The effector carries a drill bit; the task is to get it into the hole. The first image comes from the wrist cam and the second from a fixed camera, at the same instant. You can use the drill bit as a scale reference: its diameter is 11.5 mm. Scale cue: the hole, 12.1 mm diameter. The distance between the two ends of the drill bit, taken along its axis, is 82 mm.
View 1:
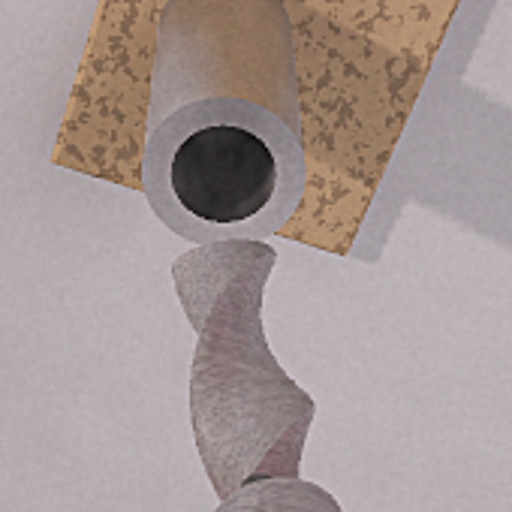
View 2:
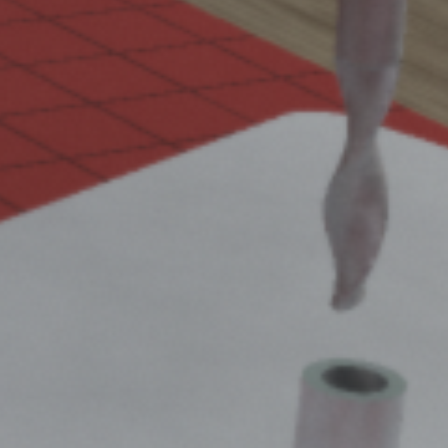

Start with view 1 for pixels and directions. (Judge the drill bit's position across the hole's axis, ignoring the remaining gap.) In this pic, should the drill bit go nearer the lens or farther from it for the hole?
Nearer

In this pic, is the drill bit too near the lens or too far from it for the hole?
Too far

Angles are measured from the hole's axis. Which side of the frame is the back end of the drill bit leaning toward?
Right

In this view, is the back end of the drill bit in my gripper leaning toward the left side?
No
